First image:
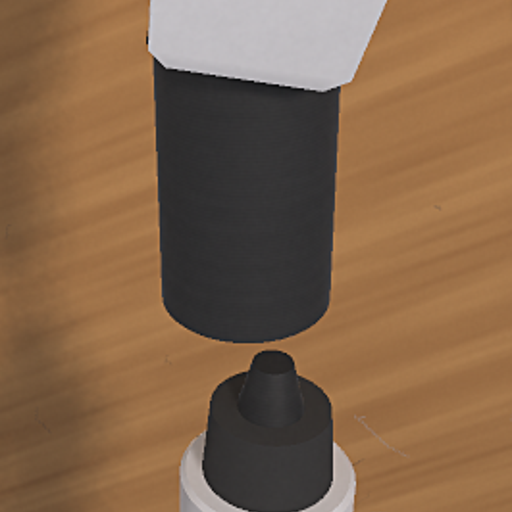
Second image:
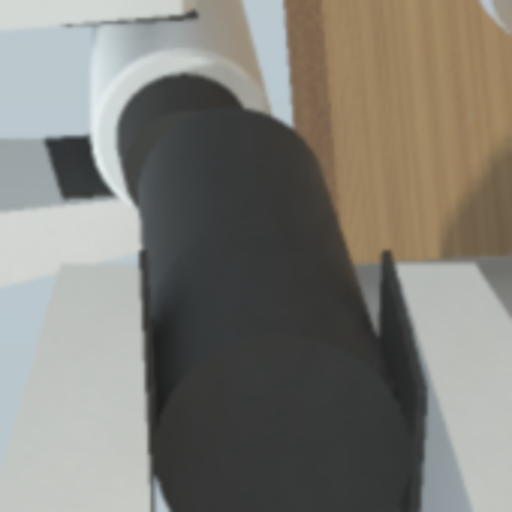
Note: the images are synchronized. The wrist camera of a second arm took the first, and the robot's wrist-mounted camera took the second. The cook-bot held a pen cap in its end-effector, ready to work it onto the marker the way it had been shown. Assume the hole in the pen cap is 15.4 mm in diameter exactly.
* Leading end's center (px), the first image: (245, 296)
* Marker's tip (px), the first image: (273, 362)
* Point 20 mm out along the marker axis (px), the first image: (282, 192)
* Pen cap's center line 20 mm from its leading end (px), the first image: (246, 122)
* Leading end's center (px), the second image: (231, 195)
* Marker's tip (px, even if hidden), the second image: (191, 197)
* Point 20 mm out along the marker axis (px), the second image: (204, 298)
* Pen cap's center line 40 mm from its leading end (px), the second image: (275, 423)
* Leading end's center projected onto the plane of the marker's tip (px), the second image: (226, 169)
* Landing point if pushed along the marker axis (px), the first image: (243, 342)
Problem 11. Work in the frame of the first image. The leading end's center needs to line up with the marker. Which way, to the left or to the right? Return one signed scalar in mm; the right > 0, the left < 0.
3
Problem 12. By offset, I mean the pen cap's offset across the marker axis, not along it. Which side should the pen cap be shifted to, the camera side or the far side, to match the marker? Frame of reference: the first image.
The camera side, 3 mm.
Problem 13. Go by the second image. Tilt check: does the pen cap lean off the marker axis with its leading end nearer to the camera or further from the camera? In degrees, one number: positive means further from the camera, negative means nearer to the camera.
2
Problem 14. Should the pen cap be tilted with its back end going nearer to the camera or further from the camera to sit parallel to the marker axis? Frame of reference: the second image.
Further
